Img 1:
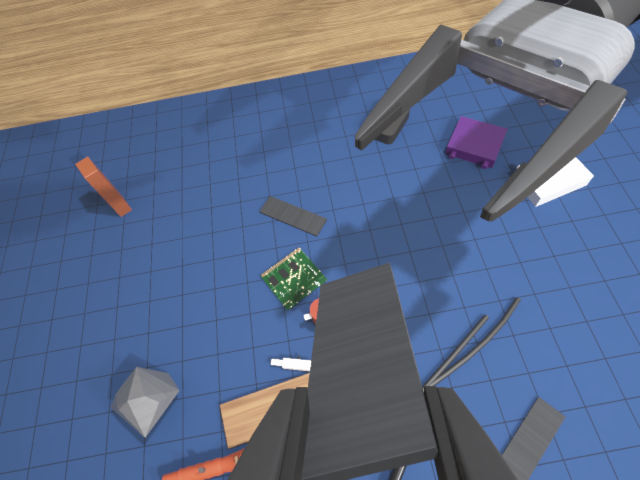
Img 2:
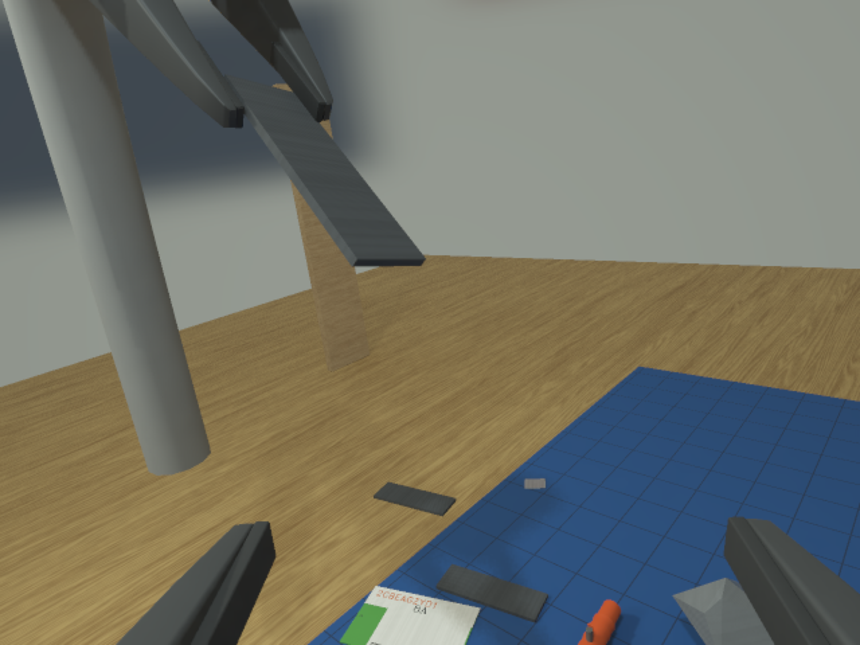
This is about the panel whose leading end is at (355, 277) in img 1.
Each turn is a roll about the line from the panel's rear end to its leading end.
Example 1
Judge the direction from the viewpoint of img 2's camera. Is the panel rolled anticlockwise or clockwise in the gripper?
clockwise

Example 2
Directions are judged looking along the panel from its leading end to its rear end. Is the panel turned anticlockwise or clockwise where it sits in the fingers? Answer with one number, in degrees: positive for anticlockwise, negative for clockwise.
-17.1

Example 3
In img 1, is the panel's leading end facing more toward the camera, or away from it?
away

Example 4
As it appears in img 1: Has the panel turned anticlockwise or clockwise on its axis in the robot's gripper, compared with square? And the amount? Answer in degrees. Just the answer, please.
anticlockwise, 17.1 degrees
